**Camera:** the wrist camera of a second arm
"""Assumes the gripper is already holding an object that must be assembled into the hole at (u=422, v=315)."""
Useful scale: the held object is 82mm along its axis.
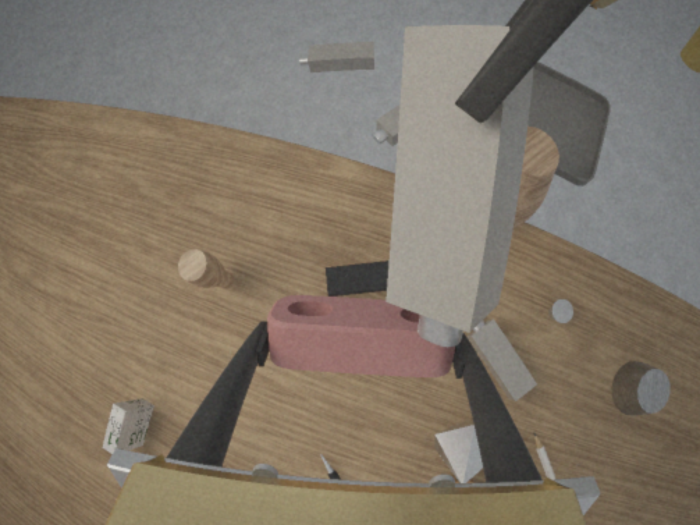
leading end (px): (439, 336)
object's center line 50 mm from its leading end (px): (462, 162)
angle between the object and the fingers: 31°
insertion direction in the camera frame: [-0.06, 0.89, 0.46]
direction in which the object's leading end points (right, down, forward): [-0.05, 0.87, 0.48]
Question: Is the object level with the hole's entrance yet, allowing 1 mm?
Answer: yes
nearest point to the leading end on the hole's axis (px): (422, 313)
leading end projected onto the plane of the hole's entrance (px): (438, 338)
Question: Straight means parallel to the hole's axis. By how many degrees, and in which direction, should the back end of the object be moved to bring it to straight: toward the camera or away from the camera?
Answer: 2°, away from the camera
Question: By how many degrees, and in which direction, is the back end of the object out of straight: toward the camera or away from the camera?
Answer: 2°, toward the camera
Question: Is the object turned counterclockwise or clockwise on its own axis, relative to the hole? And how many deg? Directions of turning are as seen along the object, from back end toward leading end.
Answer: clockwise, 36°
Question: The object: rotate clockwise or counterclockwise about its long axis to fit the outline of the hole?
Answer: counterclockwise
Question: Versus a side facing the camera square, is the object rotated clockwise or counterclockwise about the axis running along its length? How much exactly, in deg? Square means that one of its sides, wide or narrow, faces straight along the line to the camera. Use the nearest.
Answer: clockwise, 24°
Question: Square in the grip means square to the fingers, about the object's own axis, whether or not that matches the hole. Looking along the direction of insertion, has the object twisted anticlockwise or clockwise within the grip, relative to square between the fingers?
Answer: clockwise
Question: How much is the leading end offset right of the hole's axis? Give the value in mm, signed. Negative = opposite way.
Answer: 6.1
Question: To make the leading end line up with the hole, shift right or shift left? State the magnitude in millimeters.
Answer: left, 6.1 mm
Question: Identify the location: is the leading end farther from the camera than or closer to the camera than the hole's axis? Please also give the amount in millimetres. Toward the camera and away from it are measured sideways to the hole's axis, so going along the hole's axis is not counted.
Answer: closer, 13.6 mm
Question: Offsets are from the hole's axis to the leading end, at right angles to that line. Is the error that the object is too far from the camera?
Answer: No
